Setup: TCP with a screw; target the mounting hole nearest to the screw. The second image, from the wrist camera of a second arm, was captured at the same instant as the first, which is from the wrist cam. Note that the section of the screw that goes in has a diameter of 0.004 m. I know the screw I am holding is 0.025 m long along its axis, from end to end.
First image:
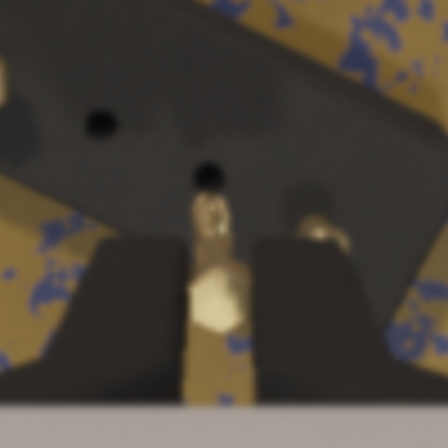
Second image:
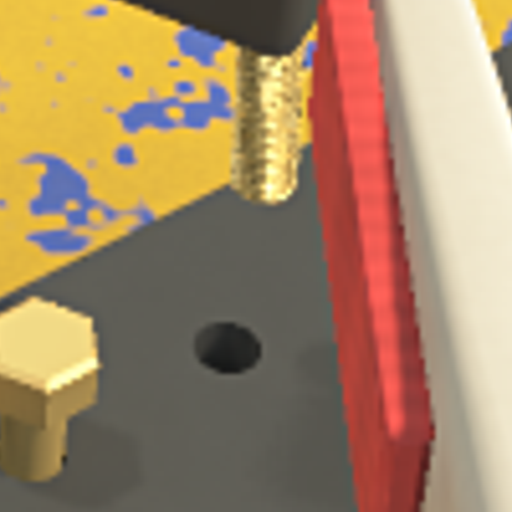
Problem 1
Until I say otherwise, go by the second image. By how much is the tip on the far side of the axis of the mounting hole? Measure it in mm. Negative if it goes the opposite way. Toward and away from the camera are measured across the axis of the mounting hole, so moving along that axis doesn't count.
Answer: -0.4
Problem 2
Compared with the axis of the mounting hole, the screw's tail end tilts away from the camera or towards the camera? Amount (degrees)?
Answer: Towards, 1.8 degrees
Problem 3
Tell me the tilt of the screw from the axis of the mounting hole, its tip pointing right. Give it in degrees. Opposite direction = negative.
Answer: 4.3
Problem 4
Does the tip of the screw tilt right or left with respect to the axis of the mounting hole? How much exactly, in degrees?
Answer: Right, 4.3 degrees
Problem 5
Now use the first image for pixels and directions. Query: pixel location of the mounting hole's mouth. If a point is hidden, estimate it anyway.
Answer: (208,178)
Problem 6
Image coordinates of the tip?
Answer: (209,210)
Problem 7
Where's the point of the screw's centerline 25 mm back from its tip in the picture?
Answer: (220,302)
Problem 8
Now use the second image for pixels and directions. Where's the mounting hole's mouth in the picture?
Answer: (227,347)
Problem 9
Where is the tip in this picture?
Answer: (263,180)
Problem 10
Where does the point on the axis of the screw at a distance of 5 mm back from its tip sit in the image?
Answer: (266,120)
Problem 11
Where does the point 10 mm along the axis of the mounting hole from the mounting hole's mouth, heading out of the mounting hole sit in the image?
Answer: (245,236)
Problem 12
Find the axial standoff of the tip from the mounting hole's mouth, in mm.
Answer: 15.3 mm
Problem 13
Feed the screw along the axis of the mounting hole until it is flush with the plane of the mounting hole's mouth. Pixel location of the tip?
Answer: (234,354)
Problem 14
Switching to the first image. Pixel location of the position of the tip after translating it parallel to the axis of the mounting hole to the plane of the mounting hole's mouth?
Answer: (210,173)
